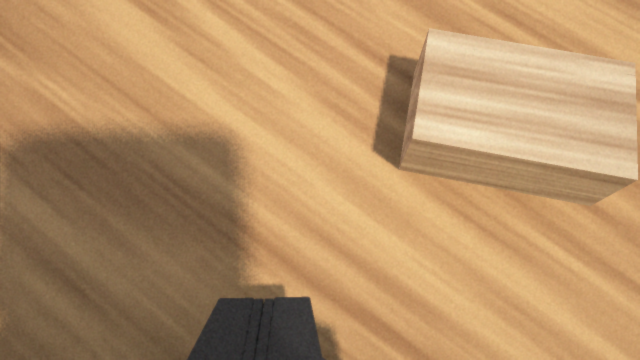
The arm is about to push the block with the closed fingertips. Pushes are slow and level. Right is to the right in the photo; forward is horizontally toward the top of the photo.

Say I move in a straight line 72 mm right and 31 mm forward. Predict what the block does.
It slides, and turns counterclockwise by about 15° (seen from above).
